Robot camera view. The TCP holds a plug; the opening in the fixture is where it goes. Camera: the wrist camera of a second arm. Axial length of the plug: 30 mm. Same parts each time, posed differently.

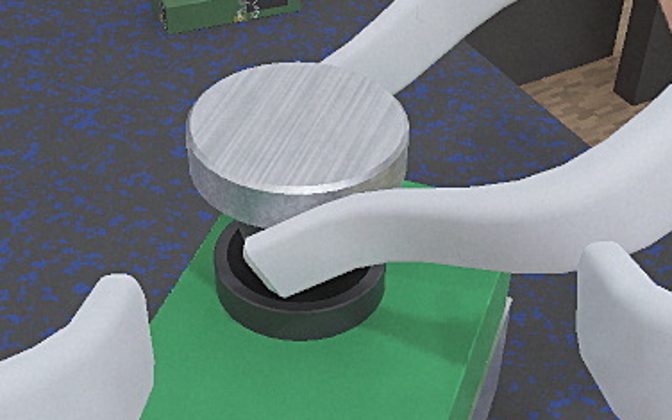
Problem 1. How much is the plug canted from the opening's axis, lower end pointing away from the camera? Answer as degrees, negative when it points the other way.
0
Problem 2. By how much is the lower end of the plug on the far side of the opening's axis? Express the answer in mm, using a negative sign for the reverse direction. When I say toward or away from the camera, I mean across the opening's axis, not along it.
-0.3

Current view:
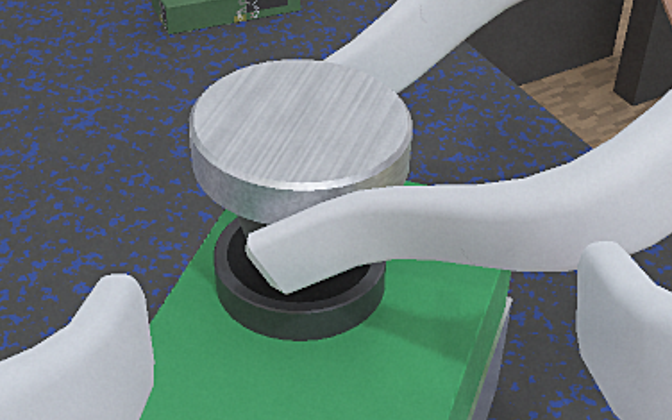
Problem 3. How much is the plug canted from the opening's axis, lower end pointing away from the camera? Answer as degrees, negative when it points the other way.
0
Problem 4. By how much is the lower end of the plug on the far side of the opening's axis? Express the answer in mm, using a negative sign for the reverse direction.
0.0

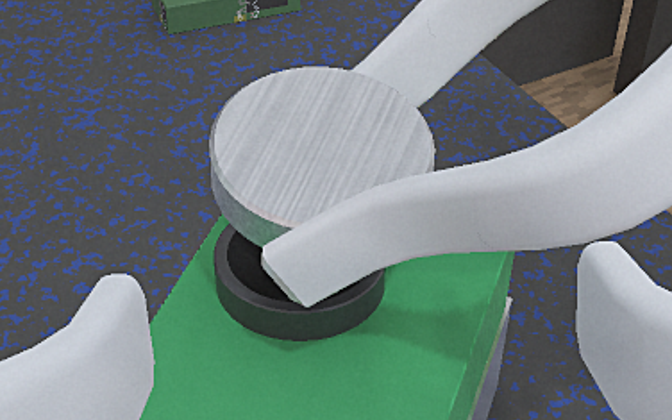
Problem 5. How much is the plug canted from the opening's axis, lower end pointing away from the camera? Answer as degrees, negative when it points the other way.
10
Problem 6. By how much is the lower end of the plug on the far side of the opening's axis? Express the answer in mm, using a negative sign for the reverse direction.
-0.8

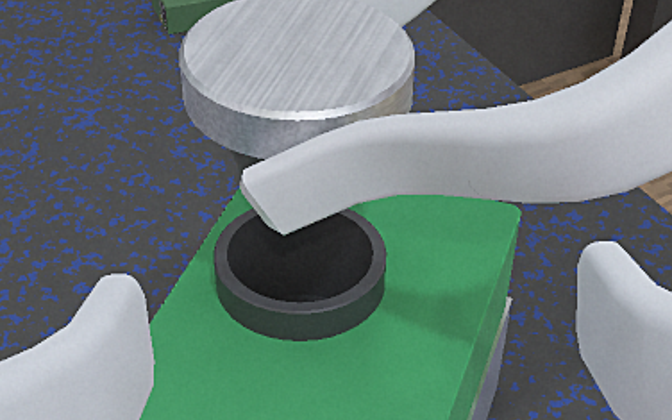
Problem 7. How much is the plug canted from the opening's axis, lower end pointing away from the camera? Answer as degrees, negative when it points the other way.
0
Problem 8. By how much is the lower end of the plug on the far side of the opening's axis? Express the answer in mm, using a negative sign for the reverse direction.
0.1

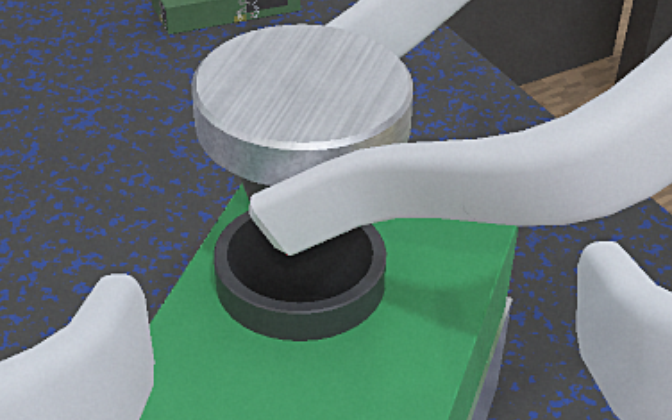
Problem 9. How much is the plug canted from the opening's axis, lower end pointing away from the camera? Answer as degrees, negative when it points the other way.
0
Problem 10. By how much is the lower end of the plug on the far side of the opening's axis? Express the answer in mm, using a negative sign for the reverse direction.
7.1

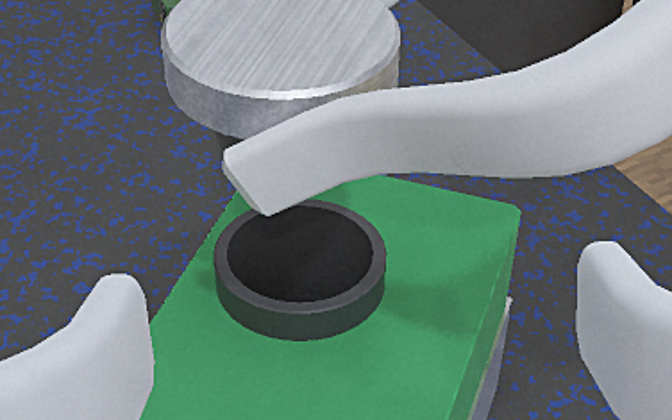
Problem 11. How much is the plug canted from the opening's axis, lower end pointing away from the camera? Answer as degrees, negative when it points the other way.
0
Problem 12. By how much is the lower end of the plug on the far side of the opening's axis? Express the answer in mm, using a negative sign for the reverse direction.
0.4

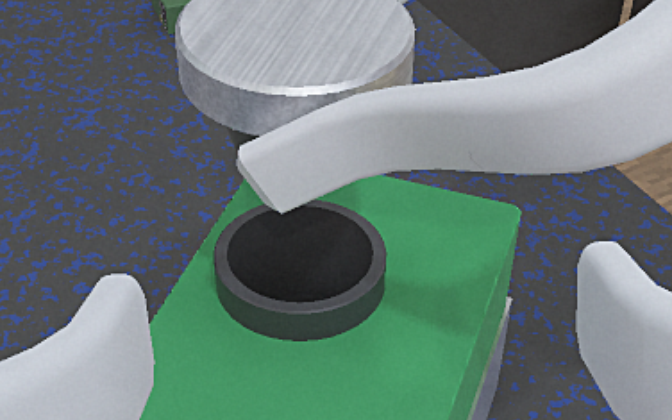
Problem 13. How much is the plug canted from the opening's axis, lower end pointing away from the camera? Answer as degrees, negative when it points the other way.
0
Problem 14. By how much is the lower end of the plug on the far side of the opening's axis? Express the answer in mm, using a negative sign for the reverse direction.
0.0

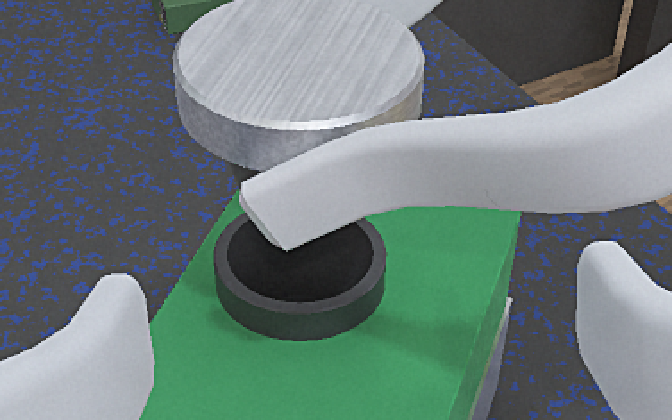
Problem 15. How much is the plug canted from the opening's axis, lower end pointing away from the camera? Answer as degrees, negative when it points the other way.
0
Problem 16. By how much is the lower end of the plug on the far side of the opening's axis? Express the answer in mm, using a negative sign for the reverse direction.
-12.1
